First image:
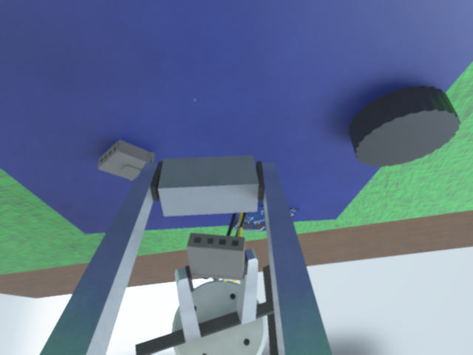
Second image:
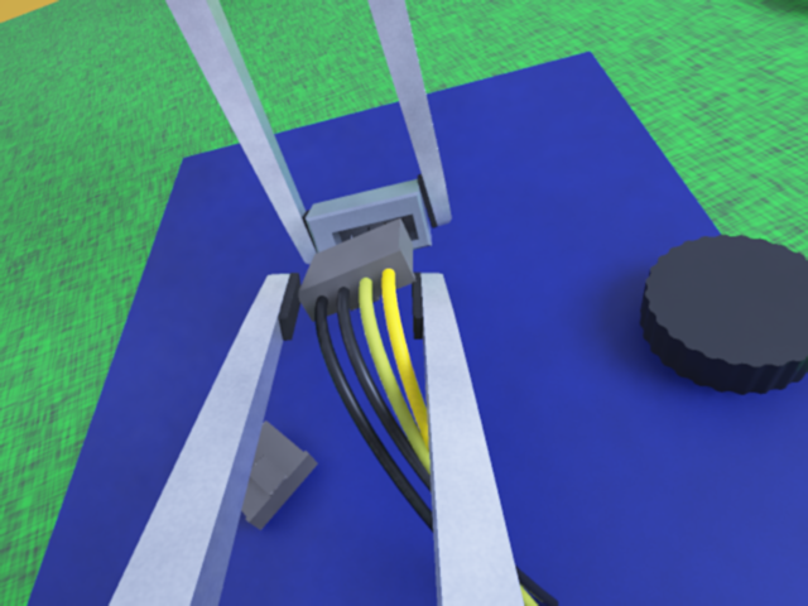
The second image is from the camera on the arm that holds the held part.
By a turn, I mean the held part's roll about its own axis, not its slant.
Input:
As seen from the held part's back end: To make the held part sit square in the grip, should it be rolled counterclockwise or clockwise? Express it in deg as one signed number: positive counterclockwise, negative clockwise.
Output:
-24
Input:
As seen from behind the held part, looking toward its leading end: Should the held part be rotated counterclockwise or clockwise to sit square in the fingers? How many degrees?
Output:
24° clockwise
